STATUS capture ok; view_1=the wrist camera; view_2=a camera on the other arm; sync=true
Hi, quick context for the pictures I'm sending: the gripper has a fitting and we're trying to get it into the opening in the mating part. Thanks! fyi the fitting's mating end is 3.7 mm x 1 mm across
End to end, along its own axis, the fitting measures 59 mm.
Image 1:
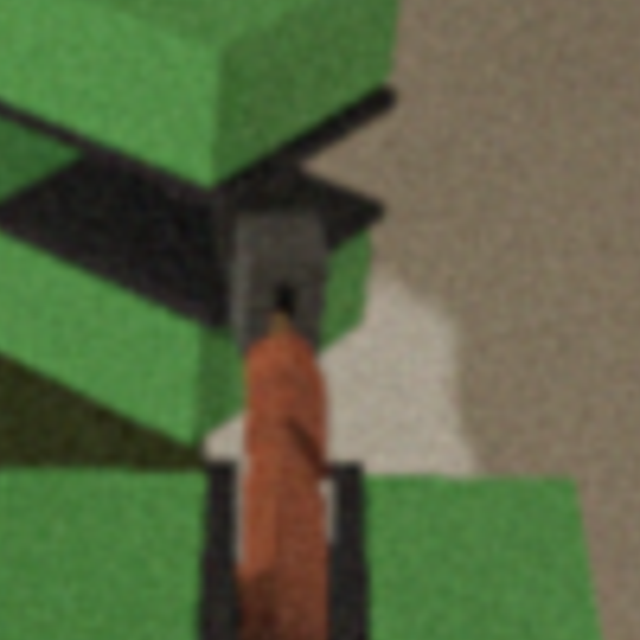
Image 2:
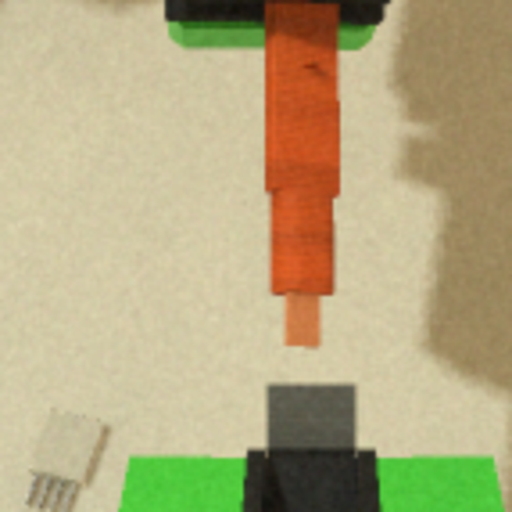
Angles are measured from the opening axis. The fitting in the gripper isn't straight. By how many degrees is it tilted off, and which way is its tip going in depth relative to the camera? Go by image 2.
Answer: 8°, tip away from the camera

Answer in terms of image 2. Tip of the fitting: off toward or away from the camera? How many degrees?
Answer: Away, 8°

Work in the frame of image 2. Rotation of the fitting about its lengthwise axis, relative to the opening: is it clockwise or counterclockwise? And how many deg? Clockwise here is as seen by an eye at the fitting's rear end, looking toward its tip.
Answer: Hard to tell from this view: somewhere between 18 deg counterclockwise and 48 deg counterclockwise. A closer look or another angle would help.

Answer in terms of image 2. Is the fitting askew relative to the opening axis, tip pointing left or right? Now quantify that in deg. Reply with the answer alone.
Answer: 0 deg
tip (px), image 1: (287, 332)
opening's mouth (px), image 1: (285, 310)
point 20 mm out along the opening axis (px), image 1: (325, 474)
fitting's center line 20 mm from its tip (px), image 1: (286, 502)
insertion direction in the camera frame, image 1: [-0.12, -0.49, 0.86]
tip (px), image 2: (302, 346)
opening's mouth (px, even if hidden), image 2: (311, 389)
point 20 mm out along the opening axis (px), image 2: (311, 198)
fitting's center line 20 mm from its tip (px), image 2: (302, 150)
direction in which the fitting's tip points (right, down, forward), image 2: [0.00, 1.00, -0.09]
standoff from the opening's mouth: 4 mm
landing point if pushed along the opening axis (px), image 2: (302, 389)
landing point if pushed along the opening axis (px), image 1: (280, 299)

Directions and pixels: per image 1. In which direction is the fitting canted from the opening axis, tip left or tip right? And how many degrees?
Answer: right, 8 deg

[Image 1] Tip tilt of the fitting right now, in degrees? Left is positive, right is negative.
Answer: -8°
